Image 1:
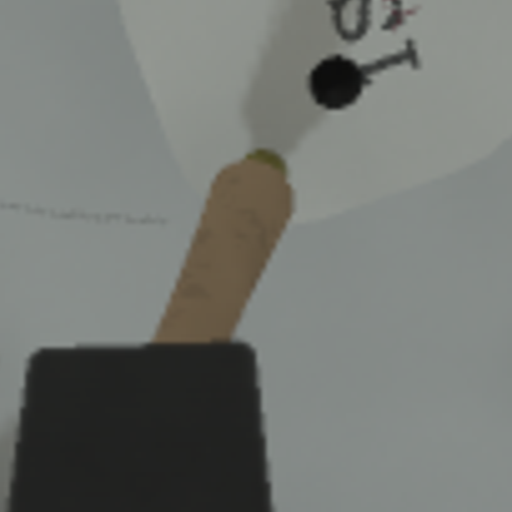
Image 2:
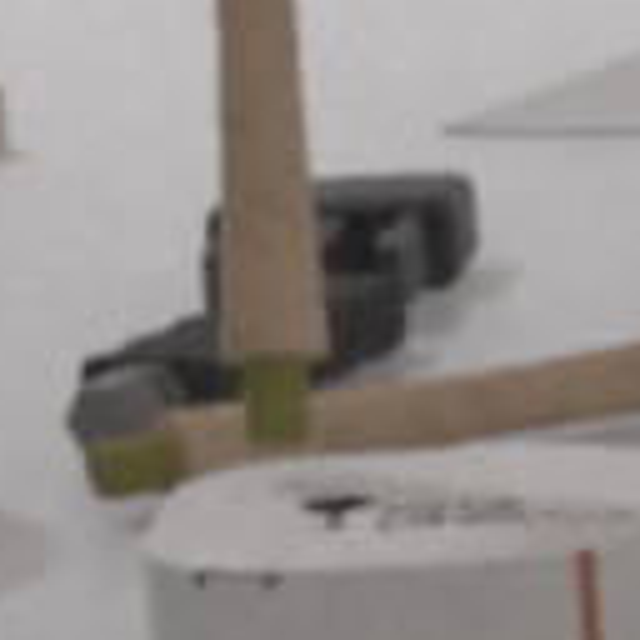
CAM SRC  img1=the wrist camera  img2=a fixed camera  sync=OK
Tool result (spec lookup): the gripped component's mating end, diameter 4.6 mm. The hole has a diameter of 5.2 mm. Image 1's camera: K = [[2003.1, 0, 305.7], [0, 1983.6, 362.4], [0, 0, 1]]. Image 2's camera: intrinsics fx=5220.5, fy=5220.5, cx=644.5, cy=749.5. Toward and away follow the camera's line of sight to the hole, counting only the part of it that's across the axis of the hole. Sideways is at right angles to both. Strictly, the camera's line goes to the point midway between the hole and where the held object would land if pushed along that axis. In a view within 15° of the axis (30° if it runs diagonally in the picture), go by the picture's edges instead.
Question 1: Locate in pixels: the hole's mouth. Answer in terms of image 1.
(336,82)
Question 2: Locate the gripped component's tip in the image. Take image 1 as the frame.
(265,168)
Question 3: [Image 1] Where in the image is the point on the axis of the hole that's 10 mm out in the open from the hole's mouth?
(354,115)
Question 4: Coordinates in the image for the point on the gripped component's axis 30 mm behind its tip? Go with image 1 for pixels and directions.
(196,329)
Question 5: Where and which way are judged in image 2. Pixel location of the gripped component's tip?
(278,445)
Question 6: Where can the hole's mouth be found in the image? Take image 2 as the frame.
(337,504)
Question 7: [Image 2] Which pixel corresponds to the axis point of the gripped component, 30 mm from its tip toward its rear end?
(256,21)
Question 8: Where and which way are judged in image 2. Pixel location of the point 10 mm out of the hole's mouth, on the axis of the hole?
(326,360)
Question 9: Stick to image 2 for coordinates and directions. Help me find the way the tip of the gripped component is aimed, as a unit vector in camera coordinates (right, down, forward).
[0.06, 1.00, -0.06]
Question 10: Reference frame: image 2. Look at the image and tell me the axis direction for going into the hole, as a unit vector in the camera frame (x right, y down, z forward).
[0.06, 0.96, 0.26]
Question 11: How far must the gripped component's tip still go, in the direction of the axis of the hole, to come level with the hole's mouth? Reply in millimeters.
2.5 mm
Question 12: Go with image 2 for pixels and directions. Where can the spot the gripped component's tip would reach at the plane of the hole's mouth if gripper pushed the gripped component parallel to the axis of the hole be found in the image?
(281,480)
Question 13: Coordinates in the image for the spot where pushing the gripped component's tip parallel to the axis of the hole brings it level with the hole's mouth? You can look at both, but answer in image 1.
(261,159)
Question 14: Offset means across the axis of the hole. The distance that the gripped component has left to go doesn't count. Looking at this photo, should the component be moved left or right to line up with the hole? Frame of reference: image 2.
It should be moved right.
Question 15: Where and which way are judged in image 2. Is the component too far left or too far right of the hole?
left
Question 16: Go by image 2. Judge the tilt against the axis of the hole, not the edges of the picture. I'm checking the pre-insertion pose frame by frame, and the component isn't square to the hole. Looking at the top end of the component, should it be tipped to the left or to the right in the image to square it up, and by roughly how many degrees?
To the left, about 2°
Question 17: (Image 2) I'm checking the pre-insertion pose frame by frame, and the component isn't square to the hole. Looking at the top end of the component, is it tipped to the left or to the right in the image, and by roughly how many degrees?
To the right, about 2°
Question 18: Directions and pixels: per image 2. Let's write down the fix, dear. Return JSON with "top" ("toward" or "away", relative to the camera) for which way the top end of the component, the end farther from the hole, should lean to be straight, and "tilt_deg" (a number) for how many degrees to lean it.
{"top": "toward", "tilt_deg": 19}
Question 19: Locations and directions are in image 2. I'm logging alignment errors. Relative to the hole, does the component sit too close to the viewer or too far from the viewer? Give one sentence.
It sits too far from the viewer.
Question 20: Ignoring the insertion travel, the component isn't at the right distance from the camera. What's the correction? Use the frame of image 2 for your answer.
Bring it closer to the camera.
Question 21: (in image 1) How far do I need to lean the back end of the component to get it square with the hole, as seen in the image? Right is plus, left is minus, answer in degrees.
19°
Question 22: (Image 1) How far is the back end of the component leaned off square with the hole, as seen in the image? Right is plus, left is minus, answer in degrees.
-19°
